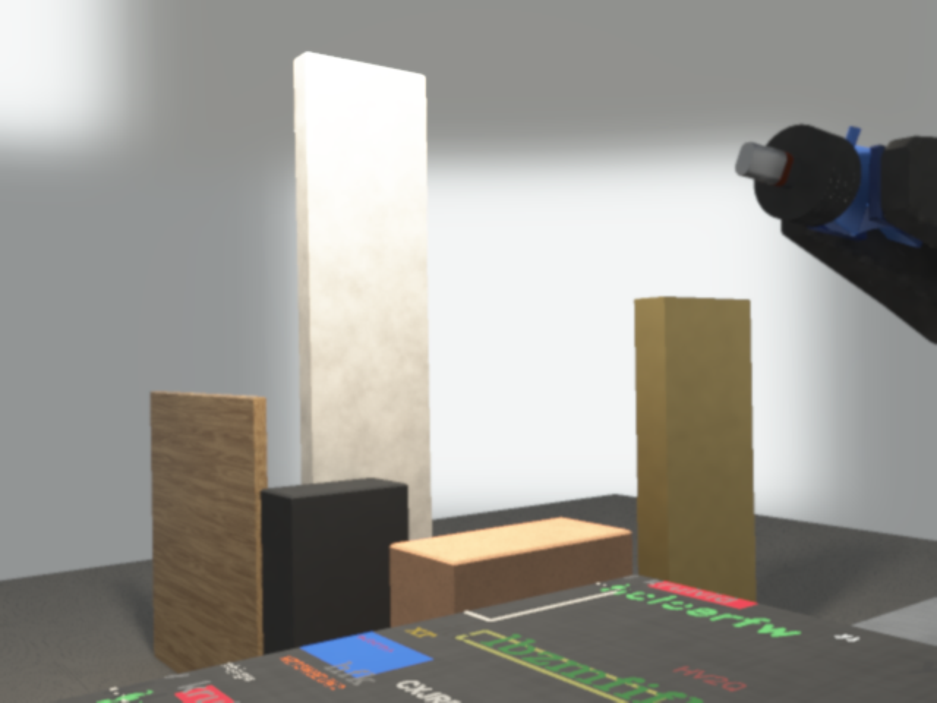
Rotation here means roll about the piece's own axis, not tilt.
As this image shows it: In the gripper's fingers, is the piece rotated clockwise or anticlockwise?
clockwise
